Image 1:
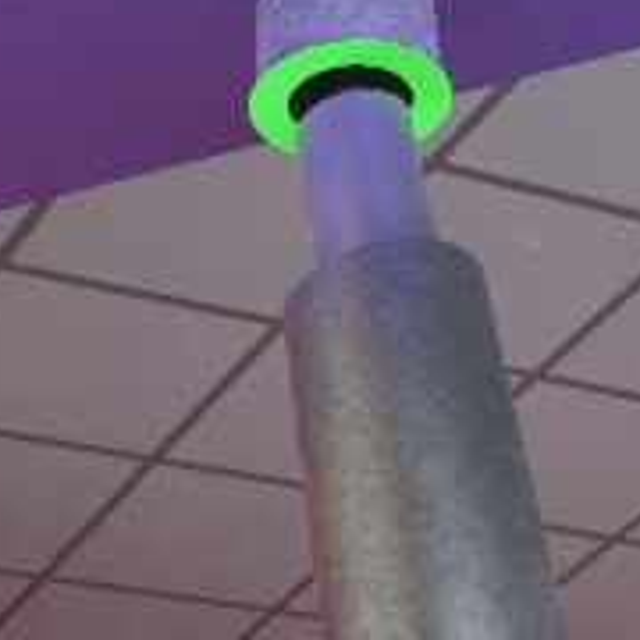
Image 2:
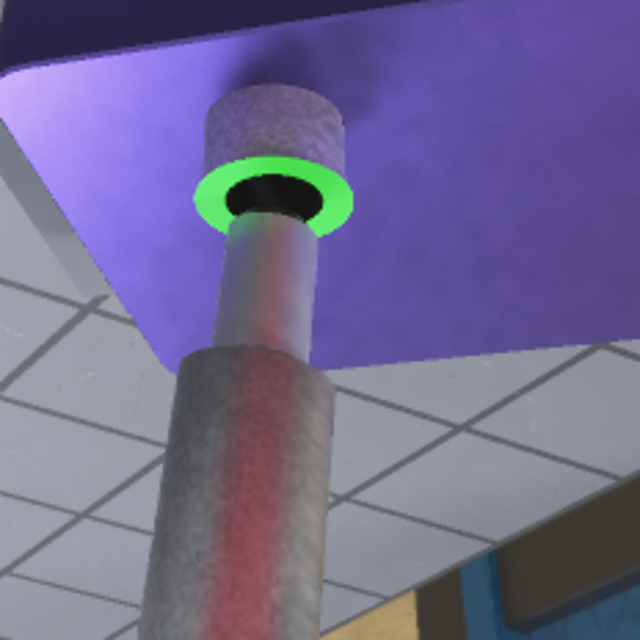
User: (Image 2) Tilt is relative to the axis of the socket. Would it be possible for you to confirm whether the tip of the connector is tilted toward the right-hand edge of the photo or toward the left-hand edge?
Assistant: It is tilted toward the right-hand edge.

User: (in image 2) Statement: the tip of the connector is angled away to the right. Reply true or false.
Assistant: true

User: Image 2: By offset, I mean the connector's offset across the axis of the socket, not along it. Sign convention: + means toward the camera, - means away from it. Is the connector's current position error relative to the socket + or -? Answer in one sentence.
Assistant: The error is -.

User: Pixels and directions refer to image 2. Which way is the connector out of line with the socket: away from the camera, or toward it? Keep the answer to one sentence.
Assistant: It is out of line away from the camera.

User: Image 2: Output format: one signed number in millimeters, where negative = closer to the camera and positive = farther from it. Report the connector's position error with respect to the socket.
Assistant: 1.0

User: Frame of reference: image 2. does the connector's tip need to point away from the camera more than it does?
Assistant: yes

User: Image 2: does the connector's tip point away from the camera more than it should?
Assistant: no
